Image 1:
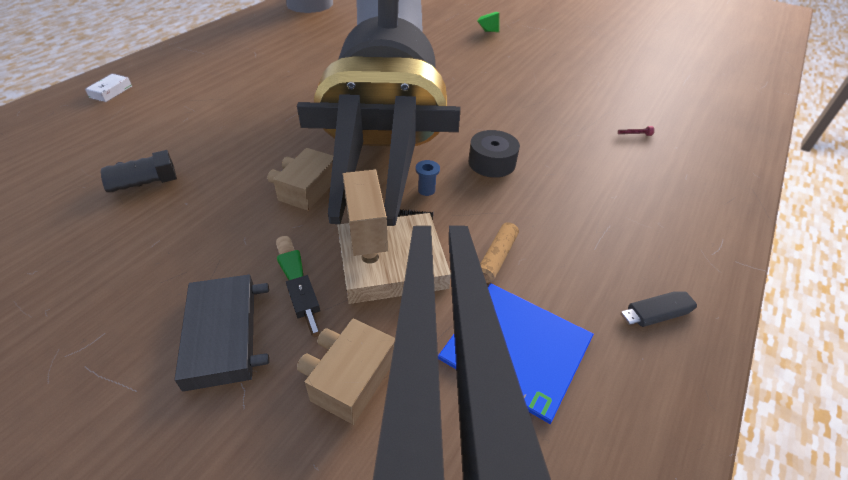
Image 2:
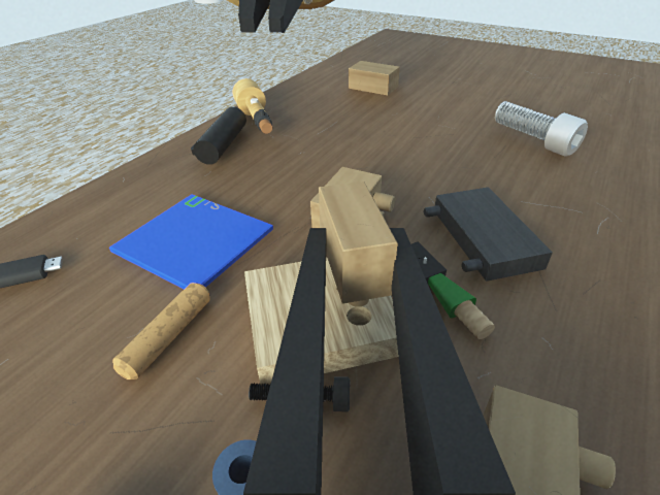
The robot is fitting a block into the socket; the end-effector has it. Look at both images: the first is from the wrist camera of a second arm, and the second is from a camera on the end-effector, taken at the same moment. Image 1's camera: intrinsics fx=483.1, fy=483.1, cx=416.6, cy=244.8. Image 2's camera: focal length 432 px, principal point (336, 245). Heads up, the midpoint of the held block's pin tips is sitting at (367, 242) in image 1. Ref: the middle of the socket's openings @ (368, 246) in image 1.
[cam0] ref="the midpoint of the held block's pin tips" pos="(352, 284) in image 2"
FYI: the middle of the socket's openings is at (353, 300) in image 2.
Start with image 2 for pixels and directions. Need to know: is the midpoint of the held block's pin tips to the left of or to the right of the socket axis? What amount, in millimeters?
0.5 mm left
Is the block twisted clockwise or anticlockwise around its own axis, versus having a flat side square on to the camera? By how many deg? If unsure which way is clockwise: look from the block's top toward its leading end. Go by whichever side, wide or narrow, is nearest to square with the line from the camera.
16 degrees anticlockwise
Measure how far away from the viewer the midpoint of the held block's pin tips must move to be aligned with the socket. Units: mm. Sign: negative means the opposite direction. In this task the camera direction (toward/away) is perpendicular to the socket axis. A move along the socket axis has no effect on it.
-2.8
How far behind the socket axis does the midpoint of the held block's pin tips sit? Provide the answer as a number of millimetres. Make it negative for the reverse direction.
2.8
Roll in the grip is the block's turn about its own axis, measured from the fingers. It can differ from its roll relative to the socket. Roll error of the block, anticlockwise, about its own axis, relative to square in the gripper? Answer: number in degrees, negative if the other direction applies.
13
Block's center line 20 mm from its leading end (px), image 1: (365, 216)
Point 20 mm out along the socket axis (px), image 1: (366, 221)
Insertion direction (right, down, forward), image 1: [-0.02, 0.70, 0.72]
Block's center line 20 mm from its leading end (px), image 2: (353, 246)
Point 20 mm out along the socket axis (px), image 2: (354, 264)
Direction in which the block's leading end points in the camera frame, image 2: [0.00, 0.77, 0.64]
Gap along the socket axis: 6.2 mm
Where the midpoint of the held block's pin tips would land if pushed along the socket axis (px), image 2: (352, 295)
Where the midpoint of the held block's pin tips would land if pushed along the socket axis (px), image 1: (368, 250)
